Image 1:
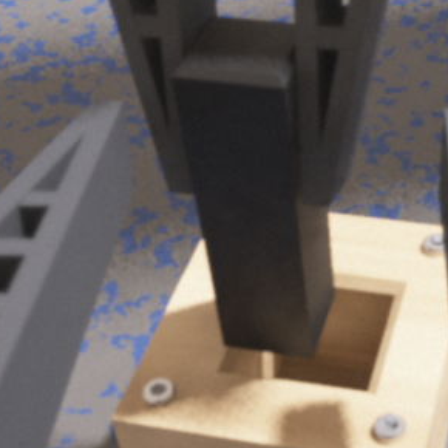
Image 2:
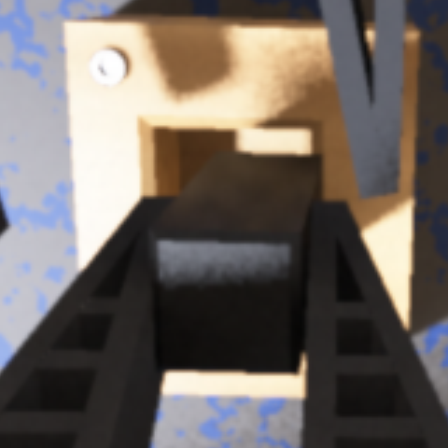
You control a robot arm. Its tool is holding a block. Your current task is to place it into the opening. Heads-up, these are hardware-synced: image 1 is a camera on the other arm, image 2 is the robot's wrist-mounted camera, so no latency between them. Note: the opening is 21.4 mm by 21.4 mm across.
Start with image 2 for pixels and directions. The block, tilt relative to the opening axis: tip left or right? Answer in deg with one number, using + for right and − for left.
0
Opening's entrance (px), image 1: (316, 325)
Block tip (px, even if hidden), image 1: (281, 324)
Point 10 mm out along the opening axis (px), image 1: (311, 279)
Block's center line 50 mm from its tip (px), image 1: (244, 47)
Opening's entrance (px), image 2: (231, 209)
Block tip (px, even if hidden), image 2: (271, 204)
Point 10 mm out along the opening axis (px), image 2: (222, 225)
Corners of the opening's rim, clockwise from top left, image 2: (150, 127), (310, 132), (309, 287), (156, 283)
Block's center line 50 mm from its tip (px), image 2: (225, 305)
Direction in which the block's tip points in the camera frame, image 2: [0.00, -0.35, 0.94]
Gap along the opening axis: 0.1 mm
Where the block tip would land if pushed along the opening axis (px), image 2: (271, 203)
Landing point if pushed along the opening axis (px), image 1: (281, 324)
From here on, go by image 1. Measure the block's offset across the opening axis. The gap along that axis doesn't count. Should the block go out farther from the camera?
No
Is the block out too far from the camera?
Yes
